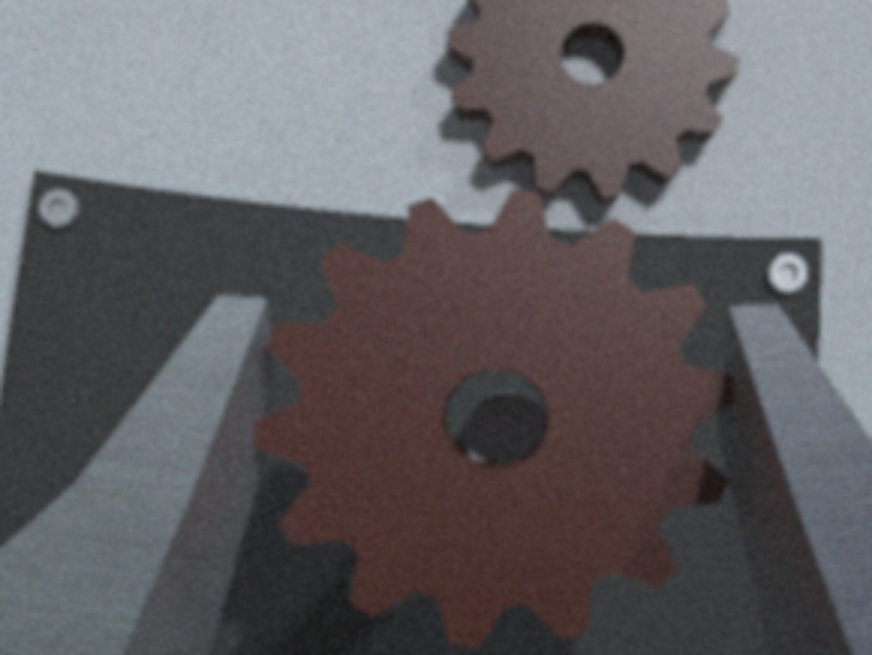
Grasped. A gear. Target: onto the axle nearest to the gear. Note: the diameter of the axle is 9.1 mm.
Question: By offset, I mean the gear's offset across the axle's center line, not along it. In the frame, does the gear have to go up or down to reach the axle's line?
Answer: It has to go down in the frame.
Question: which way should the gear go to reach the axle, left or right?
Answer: right
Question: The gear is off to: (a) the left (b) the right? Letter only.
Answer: a
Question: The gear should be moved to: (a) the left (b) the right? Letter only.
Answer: b
